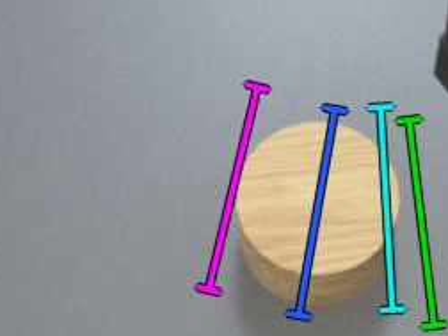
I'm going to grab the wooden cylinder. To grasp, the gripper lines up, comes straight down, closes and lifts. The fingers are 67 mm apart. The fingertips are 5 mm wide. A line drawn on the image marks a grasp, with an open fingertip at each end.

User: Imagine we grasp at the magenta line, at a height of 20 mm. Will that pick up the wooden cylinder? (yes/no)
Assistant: no
